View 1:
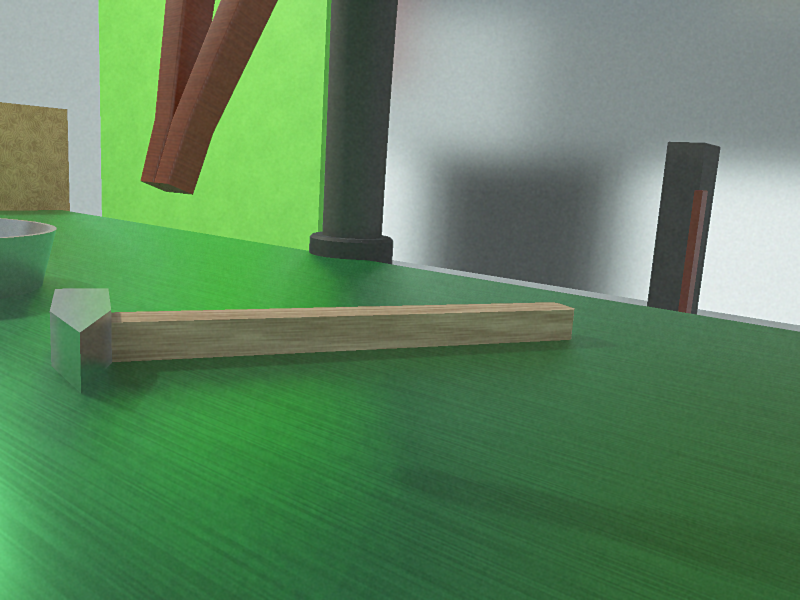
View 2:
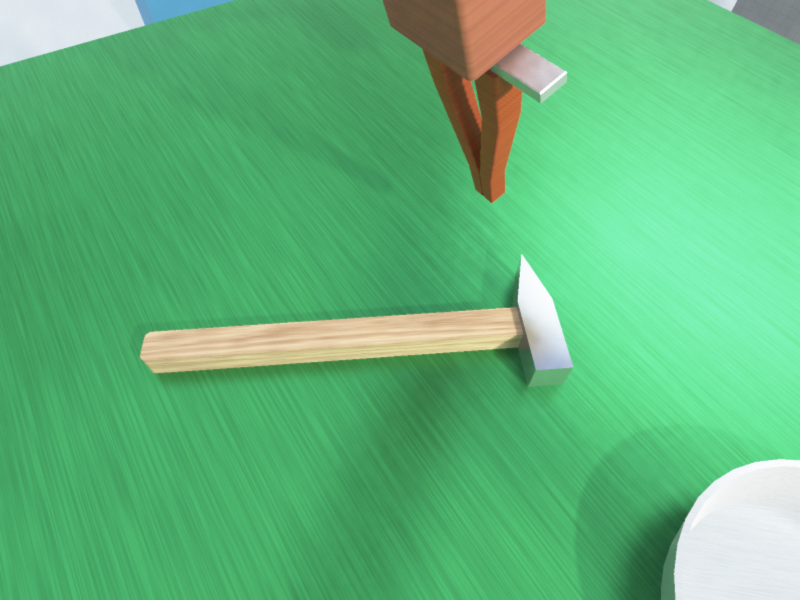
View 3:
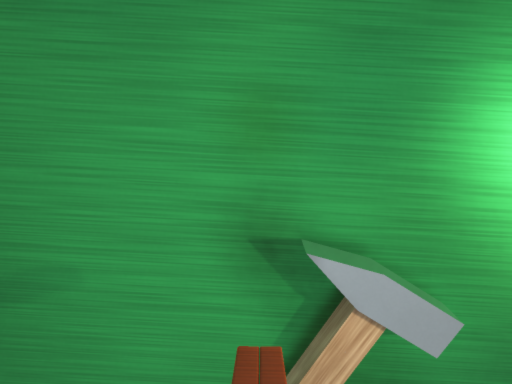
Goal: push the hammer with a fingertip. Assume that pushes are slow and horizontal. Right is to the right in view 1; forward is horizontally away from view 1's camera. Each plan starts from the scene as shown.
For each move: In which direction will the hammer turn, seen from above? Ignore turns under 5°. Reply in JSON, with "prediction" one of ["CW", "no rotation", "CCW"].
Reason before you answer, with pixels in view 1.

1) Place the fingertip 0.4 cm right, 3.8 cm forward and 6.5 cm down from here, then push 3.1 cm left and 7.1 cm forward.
Center of mass: (130, 329)
Path: (203, 333) to (182, 300)
Looking along the push, its line passes 2.8 cm right of the center of mass.
Pushing on the right turns it counterclockwise.
Answer: {"prediction": "CCW"}

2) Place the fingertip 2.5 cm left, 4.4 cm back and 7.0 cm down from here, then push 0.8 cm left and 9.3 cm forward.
Center of mass: (130, 329)
Path: (47, 400) to (129, 334)
Looking along the push, its line passes 0.1 cm right of the center of mass.
That leaves almost no lever to turn it.
Answer: {"prediction": "no rotation"}
